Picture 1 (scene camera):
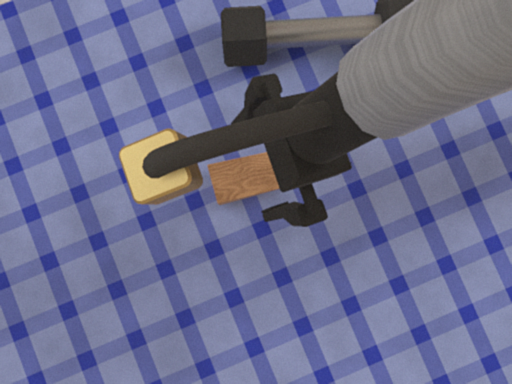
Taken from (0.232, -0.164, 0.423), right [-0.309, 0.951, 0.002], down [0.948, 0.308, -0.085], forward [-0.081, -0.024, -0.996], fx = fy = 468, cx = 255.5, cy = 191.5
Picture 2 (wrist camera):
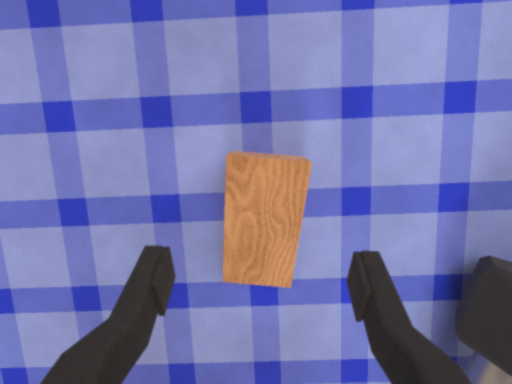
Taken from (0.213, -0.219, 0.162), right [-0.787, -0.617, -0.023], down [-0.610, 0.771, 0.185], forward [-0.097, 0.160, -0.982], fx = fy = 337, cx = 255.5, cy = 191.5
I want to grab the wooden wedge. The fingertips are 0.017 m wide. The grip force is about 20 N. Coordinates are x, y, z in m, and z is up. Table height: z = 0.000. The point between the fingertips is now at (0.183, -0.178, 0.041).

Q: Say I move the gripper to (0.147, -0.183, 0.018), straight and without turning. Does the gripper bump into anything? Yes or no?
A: No

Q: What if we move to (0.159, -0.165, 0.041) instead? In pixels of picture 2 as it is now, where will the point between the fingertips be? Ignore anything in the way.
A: (287, 325)

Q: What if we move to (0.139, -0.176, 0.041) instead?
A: (344, 333)
